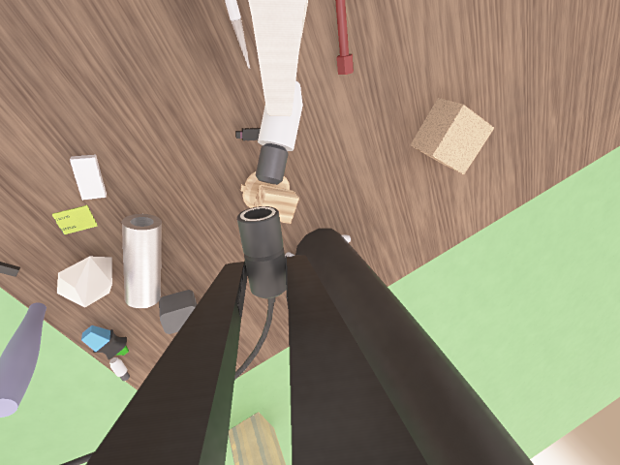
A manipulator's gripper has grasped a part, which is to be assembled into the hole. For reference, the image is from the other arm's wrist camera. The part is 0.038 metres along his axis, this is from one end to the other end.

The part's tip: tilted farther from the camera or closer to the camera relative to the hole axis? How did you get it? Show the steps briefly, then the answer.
If it were straight, the part would be seen about 73° from end-on
It's seen about 94° from end-on
Its rear end leans 94 - 73 = 21° farther from the camera, so its tip points closer to the camera
Answer: Closer
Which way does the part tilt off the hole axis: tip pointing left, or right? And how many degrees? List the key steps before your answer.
Tip at (268, 182)
20 mm back along its center line: (278, 130)
If it were straight, that would be at (260, 128)
The difference has a component of 19.0 px right
At about 2.74 px/mm, that's 19.0 / 2.74 = 6.9 mm
Its rear end leans asin(6.9 / 20) = 20° that way, so its tip points left
Answer: 20° left
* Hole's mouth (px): (257, 213)
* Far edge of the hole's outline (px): (257, 208)
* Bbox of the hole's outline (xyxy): [243, 208, 271, 219]
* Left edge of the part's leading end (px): (258, 180)
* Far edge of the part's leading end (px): (266, 183)
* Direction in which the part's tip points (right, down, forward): [-0.21, 0.98, 0.03]
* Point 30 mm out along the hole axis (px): (245, 135)
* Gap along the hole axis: 11.9 mm
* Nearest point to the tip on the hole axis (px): (253, 184)
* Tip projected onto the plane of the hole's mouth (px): (272, 211)
